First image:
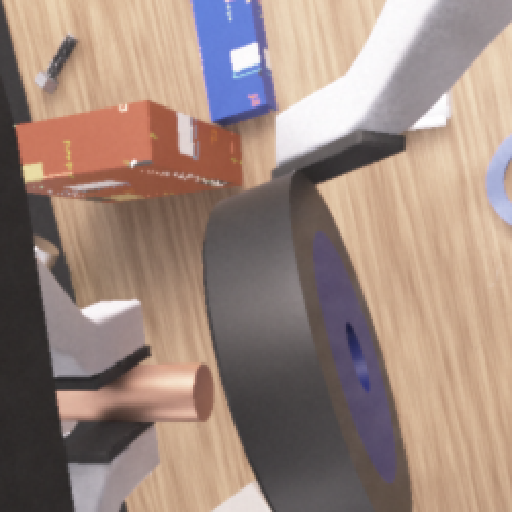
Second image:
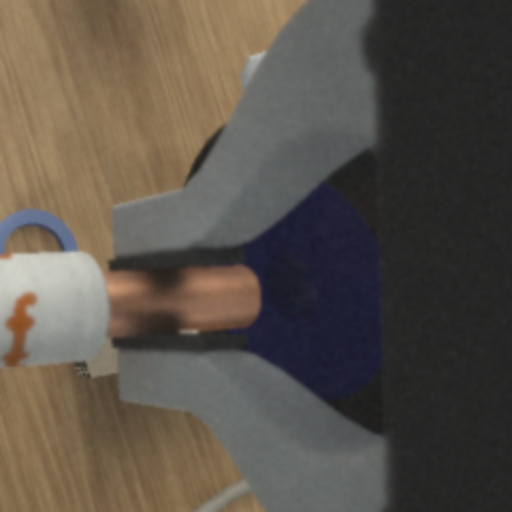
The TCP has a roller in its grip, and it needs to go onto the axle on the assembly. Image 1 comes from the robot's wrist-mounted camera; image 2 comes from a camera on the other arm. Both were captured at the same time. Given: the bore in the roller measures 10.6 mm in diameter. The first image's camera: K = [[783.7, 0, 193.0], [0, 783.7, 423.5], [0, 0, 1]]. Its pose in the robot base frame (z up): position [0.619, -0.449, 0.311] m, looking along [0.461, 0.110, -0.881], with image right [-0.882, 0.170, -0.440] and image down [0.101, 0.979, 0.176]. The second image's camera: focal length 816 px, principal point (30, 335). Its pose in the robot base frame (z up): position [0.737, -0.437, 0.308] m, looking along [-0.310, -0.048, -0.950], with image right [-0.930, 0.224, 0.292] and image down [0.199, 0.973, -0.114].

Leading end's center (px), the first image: (279, 380)
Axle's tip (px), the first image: (203, 392)
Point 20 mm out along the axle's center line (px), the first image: (336, 391)
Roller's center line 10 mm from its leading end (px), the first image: (345, 360)
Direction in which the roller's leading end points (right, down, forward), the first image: [-0.89, 0.25, 0.37]
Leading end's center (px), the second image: (289, 286)
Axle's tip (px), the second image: (241, 296)
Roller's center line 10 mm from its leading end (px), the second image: (334, 268)
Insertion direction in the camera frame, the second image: [-0.93, 0.07, -0.37]
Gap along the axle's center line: 11.0 mm
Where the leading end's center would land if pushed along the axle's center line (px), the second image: (228, 290)
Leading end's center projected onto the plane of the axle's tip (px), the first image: (209, 381)

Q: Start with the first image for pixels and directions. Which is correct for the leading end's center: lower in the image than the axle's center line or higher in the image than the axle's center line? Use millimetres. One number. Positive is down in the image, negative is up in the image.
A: -1.8

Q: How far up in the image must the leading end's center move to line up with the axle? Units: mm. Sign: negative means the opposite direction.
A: -1.8

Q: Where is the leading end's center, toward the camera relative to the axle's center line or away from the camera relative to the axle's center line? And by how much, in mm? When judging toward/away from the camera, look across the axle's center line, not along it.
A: Away, 2.6 mm

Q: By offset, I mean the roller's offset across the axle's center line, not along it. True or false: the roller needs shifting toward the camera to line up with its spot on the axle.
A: True
